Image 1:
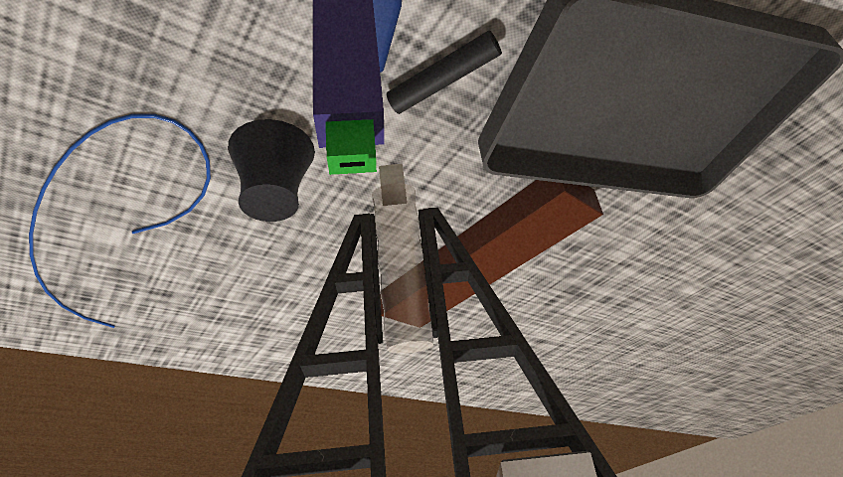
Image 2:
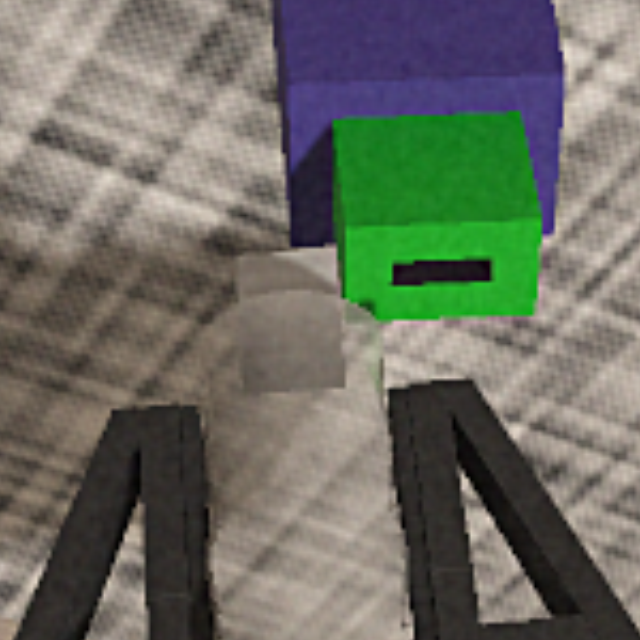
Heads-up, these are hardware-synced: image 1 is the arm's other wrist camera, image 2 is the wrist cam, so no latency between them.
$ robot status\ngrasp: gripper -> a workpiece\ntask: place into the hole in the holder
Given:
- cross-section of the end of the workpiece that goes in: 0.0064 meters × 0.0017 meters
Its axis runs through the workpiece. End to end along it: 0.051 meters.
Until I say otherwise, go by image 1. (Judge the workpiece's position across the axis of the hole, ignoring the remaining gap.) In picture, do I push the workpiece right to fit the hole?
No
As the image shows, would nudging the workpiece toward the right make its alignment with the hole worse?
Yes
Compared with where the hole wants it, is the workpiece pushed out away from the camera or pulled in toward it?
Pushed out
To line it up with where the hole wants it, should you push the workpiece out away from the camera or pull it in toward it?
Pull in
